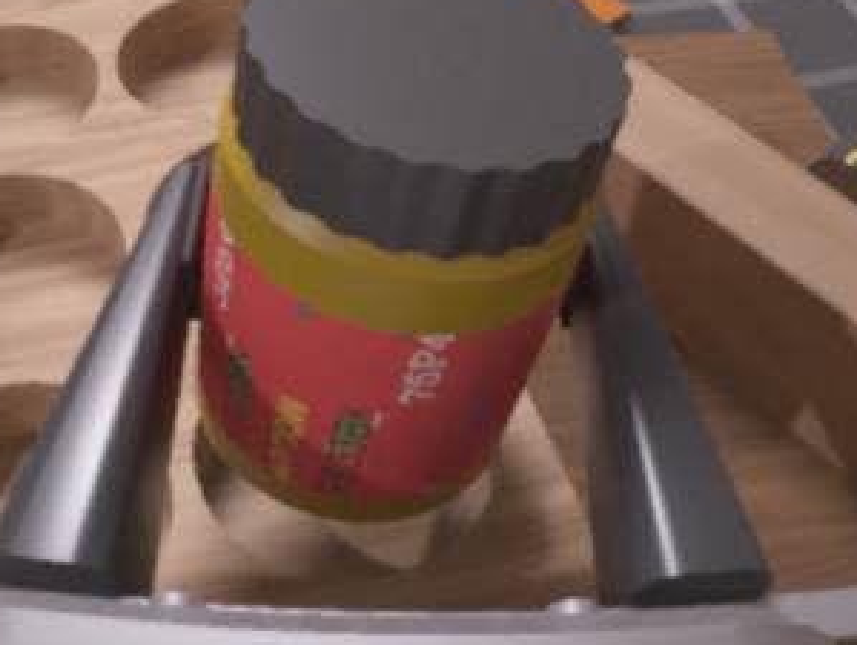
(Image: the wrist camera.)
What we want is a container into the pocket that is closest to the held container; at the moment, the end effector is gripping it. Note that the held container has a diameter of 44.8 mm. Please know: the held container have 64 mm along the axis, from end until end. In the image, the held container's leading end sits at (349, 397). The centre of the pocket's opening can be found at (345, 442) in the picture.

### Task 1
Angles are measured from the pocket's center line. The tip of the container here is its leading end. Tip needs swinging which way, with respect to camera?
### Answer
Away from the camera.
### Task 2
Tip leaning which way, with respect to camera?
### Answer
Toward the camera.
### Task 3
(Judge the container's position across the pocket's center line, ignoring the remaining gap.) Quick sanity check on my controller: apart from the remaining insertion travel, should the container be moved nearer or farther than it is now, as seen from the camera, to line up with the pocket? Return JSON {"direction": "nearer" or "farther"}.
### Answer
{"direction": "nearer"}
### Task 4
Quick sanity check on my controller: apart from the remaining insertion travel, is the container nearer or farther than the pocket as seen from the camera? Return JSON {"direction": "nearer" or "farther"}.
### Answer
{"direction": "farther"}
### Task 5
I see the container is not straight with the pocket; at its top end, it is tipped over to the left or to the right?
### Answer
It is tipped to the right.
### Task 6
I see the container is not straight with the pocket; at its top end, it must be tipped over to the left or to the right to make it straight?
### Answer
It must be tipped to the left.
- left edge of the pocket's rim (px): (192, 442)
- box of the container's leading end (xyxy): [208, 292, 487, 517]
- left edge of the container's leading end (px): (208, 383)
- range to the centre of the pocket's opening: 17.1 cm
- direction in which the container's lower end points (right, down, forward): [-0.19, 0.81, 0.56]
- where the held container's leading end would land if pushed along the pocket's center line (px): (350, 436)
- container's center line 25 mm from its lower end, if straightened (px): (347, 286)
